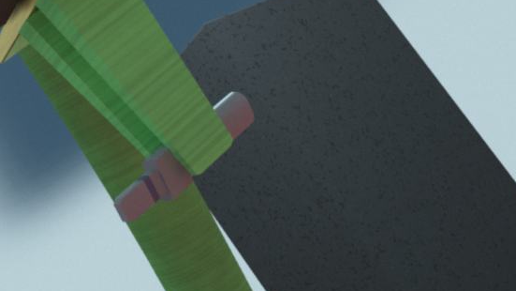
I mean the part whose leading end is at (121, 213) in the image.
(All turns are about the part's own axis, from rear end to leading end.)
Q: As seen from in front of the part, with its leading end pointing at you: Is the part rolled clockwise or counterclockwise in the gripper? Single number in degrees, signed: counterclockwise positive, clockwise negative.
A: -18
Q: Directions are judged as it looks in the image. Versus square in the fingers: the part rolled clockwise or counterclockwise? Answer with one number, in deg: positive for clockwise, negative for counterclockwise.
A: 18
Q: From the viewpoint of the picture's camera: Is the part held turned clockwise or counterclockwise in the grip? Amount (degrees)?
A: clockwise, 18°
